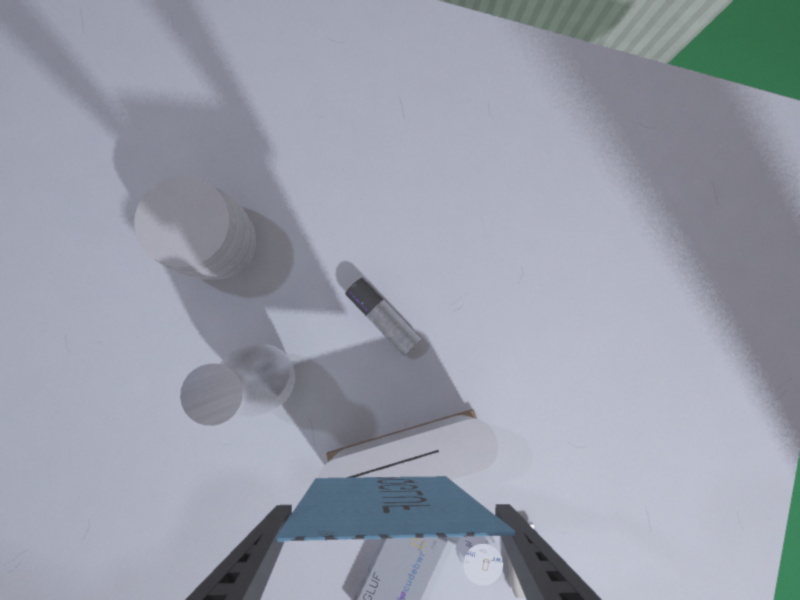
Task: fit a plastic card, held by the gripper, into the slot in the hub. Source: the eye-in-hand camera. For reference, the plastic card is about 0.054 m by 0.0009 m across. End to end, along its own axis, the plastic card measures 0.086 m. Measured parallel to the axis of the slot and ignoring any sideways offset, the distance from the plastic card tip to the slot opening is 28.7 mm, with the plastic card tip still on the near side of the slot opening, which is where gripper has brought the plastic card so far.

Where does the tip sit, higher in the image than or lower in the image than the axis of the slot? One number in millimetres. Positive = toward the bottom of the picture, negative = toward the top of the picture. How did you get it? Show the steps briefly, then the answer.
Tip at (381, 478), slot at (384, 467)
Gap along the axis ≈ 28.7 mm
Pushed straight in, it lands at (384, 466)
Its miss has a component of 0.4 px toward the top of the picture
Scale that way ≈ 2.21 px/mm
Offset = 0.4 / 2.21 = 0.2 mm
Final answer: -0.2
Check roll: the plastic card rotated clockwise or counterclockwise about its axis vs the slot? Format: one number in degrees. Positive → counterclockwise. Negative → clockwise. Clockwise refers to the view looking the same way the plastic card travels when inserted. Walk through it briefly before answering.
Across its tip, its midline runs from (318, 478) to (442, 477)
Matched to the slot, that would run from (320, 497) to (440, 459)
So it's rolled about 16° clockwise
Final answer: -16
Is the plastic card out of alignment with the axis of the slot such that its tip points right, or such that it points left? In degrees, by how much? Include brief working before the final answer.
Tip at (381, 478)
50 mm back along its center line: (388, 503)
If it were straight, that would be at (374, 508)
The difference has a component of 14.0 px right
At about 3.3 px/mm, that's 14.0 / 3.3 = 4.2 mm
Its tail end leans asin(4.2 / 50) = 5° that way, so its tip points left
Final answer: left, 5°
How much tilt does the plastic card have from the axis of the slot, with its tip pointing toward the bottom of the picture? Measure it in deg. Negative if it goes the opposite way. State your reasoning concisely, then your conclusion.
Tip at (381, 478)
50 mm back along its center line: (388, 503)
If it were straight, that would be at (374, 508)
The difference has a component of 5.6 px toward the top of the picture
At about 3.55 px/mm, that's 5.6 / 3.55 = 1.6 mm
Its tail end leans asin(1.6 / 50) = 2° that way, so its tip points toward the bottom of the picture
Final answer: 2
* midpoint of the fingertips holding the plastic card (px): (393, 514)
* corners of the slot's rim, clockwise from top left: (330, 481), (436, 450), (436, 452), (331, 484)
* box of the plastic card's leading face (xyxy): [318, 476, 442, 480]
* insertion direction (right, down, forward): [0.00, 0.21, 0.98]
